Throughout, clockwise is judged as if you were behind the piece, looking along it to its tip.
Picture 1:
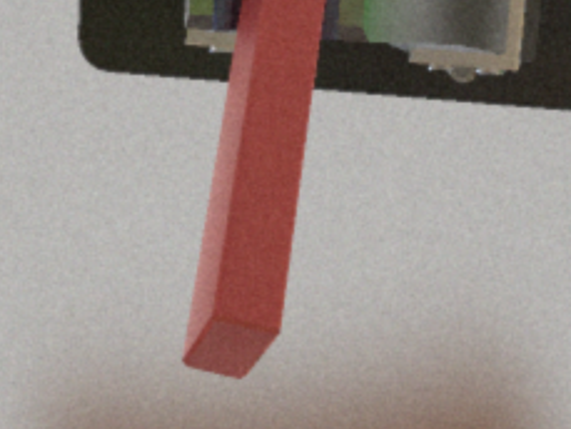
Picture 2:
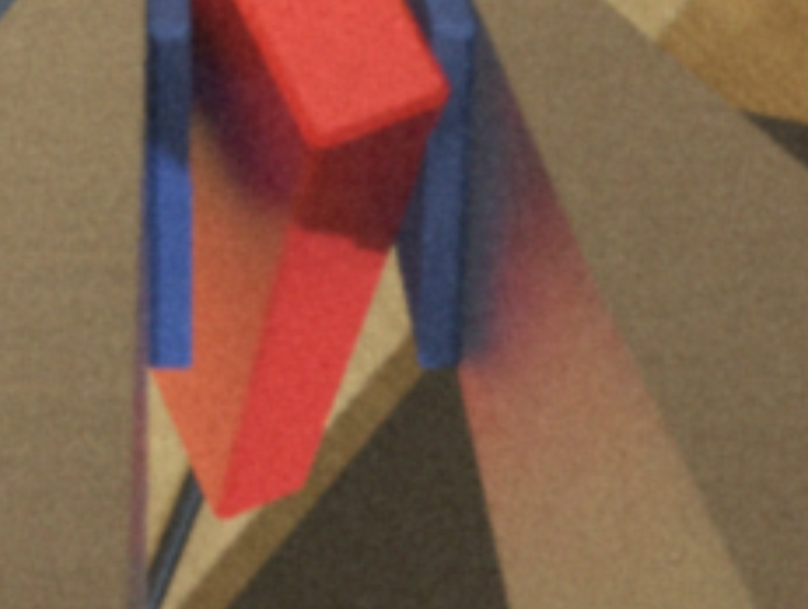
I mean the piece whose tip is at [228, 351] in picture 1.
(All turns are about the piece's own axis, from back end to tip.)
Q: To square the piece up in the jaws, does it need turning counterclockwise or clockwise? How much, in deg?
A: clockwise, 22.9°

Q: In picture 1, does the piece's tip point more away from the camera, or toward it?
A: toward

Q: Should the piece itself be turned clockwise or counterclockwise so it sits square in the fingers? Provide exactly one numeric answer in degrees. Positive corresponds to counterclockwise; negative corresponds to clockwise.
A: -22.9
